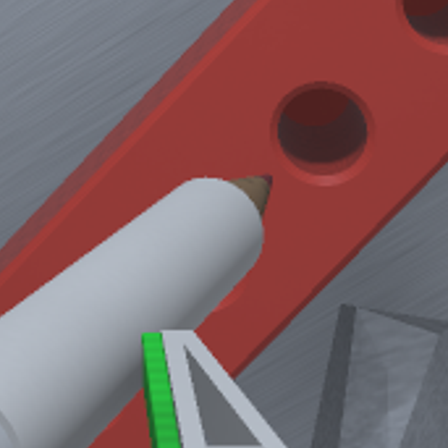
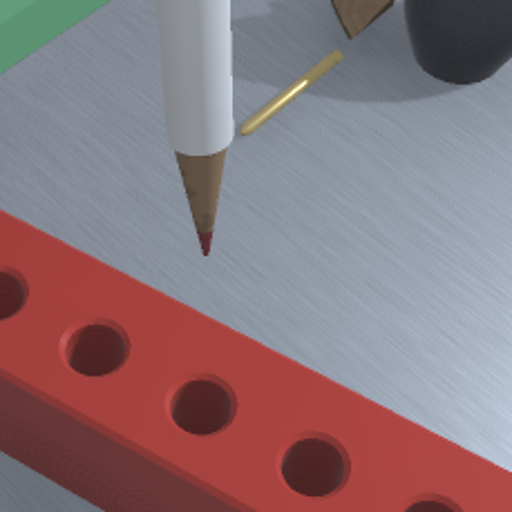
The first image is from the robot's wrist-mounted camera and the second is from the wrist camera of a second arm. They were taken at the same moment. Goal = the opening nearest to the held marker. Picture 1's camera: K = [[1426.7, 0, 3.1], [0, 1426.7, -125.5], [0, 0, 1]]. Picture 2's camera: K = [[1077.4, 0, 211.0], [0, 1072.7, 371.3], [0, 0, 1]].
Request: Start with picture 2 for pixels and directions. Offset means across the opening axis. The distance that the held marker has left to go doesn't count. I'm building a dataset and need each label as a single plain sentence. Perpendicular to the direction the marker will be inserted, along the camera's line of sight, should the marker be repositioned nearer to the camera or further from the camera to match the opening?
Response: It should be repositioned nearer to the camera.
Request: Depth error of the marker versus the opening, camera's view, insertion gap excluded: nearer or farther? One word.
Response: farther
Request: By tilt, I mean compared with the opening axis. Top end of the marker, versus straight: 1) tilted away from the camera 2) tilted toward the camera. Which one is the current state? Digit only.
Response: 1
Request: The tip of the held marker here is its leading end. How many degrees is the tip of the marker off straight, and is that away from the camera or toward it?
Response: 13.0°, toward the camera
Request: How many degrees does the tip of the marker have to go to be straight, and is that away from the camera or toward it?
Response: 13.0°, away from the camera
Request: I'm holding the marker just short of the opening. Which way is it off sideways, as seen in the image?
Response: Right.
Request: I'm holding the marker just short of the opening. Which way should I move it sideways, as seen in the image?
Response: Left.
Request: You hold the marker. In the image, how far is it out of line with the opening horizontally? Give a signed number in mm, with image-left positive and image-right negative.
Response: -0.7 mm
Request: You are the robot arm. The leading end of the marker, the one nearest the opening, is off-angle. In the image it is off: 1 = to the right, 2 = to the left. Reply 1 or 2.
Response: 1
